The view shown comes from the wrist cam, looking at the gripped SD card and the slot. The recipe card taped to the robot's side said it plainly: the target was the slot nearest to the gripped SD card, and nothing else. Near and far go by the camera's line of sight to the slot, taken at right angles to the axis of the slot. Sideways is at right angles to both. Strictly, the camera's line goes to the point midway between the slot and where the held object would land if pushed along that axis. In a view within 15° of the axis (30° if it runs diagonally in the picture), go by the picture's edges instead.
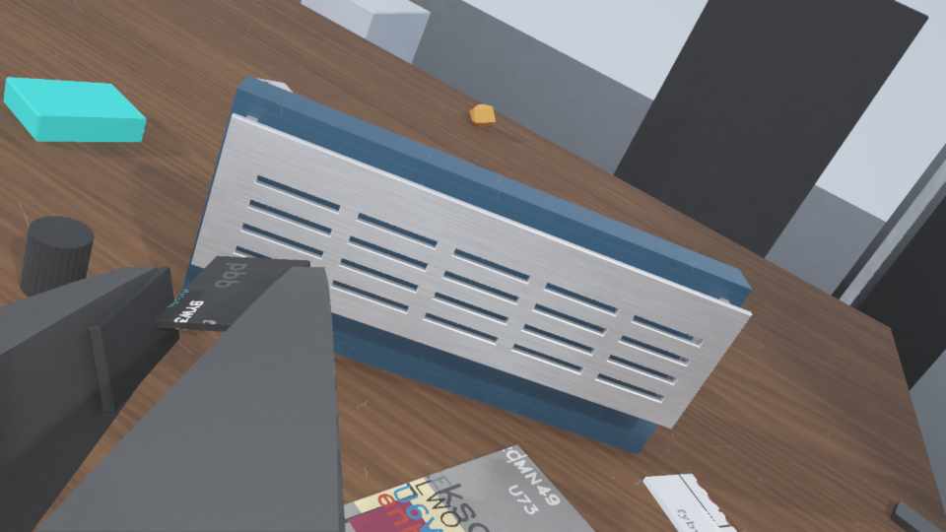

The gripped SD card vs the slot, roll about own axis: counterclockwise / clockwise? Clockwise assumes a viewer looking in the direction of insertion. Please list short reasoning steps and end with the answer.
Across its leading end, its midline runs from [217, 259] to [310, 263]
Matched to the slot, that would run from [218, 242] to [308, 280]
So it's rolled about 23° counterclockwise
So: counterclockwise

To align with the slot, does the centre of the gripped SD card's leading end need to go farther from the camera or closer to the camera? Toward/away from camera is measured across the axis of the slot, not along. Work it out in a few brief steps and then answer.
Leading end at [263, 261], slot at [290, 218]
Gap along the axis ≈ 31.5 mm
Pushed straight in, it lands at [290, 209]
Its miss has a component of 7.9 px closer to the camera
Scale that way ≈ 3.08 px/mm
Offset = 7.9 / 3.08 = 2.6 mm
So: farther

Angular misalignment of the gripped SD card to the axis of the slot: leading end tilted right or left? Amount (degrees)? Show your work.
Leading end at [263, 261]
30 mm back along its center line: [213, 322]
If it were straight, that would be at [229, 327]
The difference has a component of 16.4 px left
At about 4.83 px/mm, that's 16.4 / 4.83 = 3.4 mm
Its rear end leans asin(3.4 / 30) = 7° that way, so its leading end points right
So: 7 degrees right
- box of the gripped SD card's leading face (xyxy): [217, 255, 311, 267]
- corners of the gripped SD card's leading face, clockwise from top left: [217, 255], [310, 260], [311, 267], [218, 262]
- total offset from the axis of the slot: 2.8 mm
